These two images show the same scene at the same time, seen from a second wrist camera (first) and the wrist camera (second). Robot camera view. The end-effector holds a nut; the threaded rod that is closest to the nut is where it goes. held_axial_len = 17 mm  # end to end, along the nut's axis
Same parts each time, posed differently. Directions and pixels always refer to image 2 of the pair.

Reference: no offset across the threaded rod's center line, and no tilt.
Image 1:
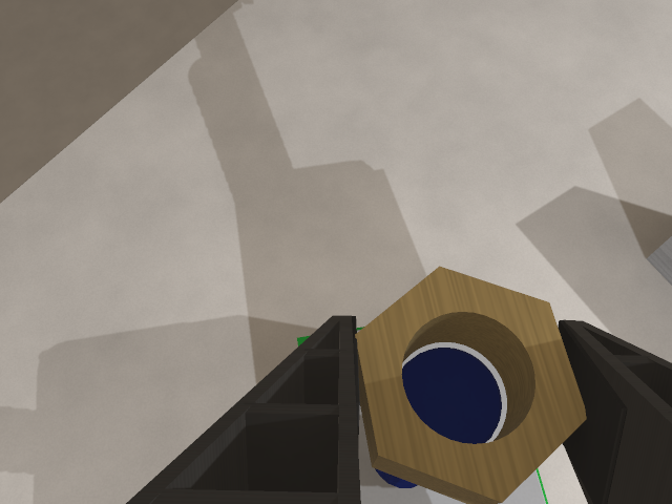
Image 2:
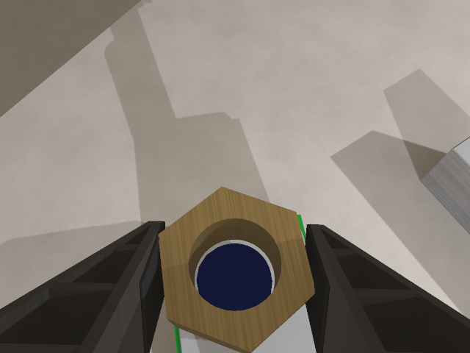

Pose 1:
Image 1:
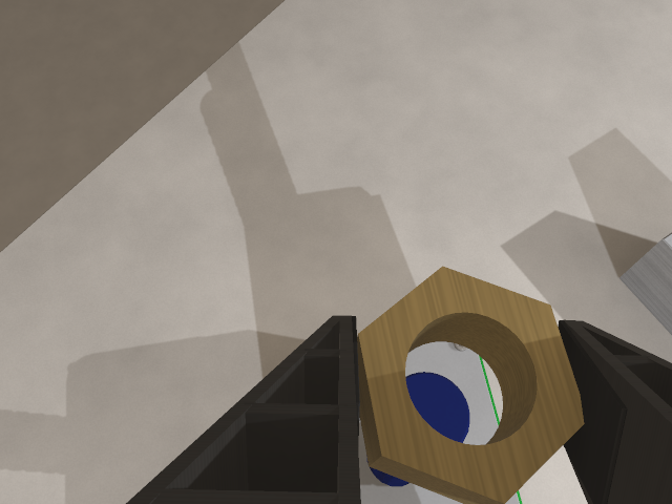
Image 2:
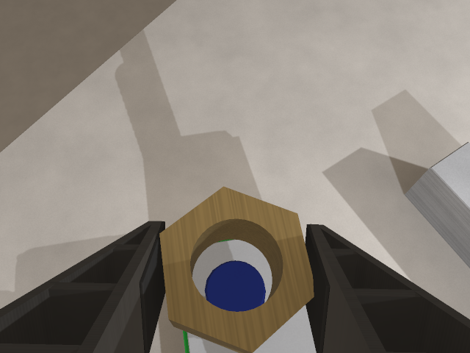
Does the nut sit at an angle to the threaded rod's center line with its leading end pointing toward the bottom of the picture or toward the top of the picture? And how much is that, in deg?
Up, 1 deg
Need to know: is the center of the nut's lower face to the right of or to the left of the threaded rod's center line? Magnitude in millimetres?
Left, 1.0 mm
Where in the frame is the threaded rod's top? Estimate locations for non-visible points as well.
(235, 289)

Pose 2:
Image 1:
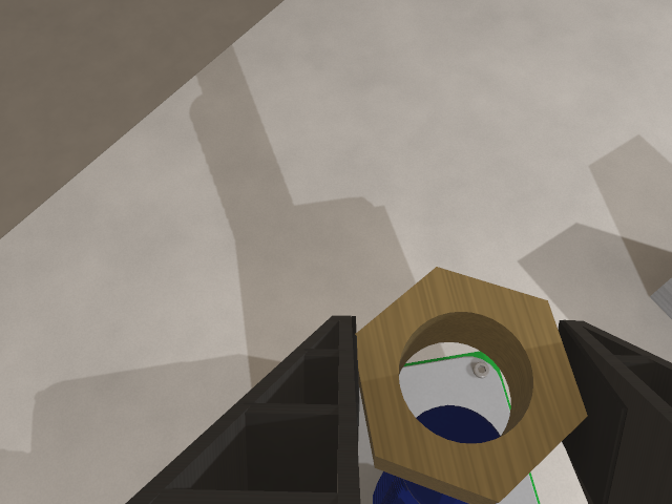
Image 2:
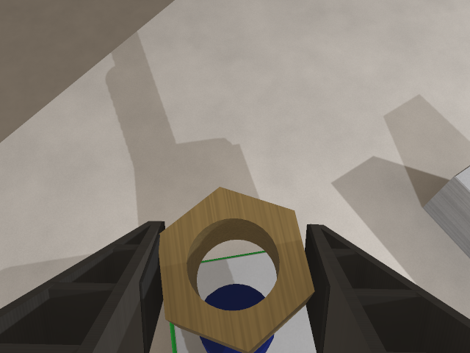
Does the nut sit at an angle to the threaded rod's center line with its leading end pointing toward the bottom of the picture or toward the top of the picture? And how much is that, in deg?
Up, 2 deg
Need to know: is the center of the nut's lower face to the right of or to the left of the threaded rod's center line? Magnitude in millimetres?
0.0 mm
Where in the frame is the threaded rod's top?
(236, 321)

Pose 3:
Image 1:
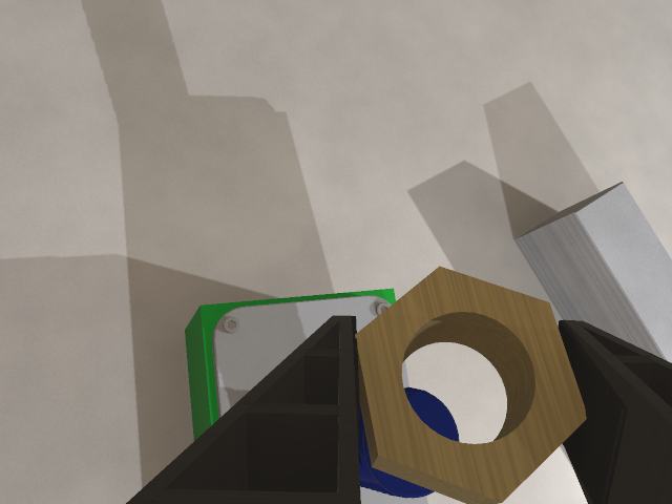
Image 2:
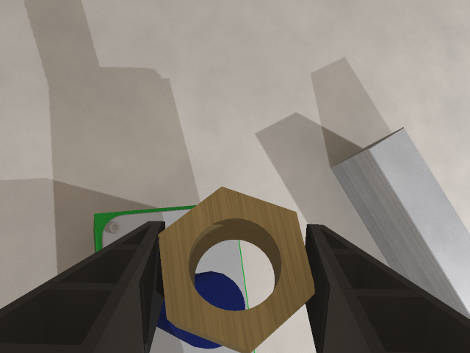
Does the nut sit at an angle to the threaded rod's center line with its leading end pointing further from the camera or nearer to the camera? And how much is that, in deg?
Further, 18 deg
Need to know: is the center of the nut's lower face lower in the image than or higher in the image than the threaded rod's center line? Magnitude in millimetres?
Higher, 7.8 mm
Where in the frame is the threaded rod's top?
(211, 309)

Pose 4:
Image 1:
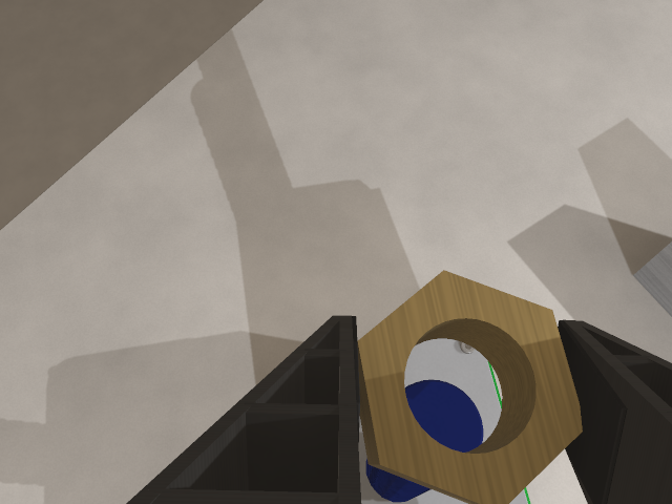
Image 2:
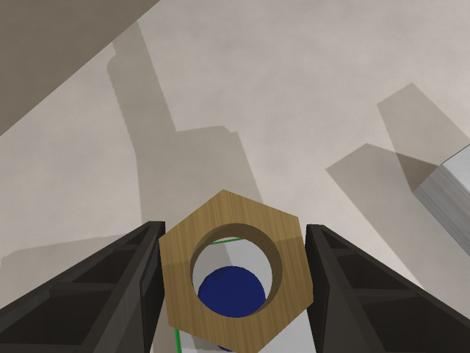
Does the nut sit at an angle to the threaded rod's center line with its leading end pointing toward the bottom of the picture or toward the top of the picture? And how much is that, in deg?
Up, 6 deg
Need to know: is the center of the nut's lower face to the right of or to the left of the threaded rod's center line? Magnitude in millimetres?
Right, 0.2 mm
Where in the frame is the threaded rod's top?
(231, 299)
